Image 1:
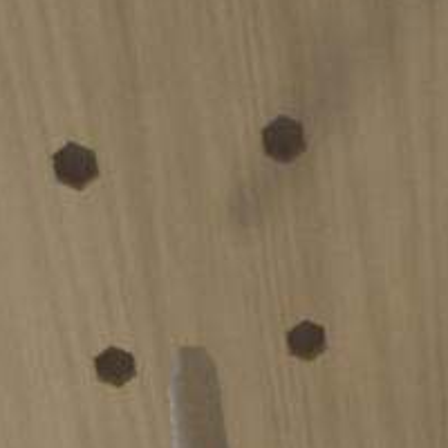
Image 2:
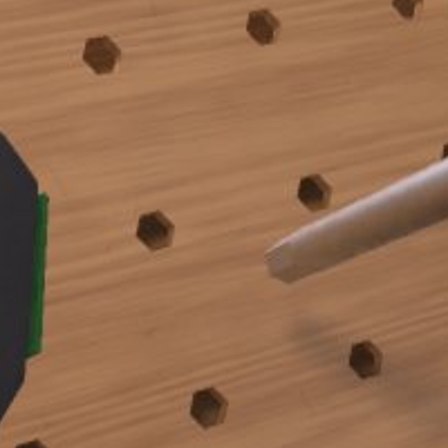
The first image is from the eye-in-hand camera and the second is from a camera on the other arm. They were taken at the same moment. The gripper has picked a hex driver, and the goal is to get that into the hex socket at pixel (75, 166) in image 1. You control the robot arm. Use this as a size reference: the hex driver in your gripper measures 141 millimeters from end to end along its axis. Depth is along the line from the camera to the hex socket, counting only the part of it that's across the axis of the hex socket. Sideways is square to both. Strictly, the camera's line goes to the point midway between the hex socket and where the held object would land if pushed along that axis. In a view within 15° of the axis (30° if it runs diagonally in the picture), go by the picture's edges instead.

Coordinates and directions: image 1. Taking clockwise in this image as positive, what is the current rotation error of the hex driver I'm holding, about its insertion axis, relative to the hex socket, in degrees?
-23°
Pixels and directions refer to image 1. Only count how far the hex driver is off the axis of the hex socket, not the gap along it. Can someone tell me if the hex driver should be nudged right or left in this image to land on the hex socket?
It should be nudged left.
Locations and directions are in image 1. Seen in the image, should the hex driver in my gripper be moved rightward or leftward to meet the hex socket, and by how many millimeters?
Leftward, 17 mm
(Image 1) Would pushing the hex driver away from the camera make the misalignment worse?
Yes
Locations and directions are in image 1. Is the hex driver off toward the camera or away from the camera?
away from the camera
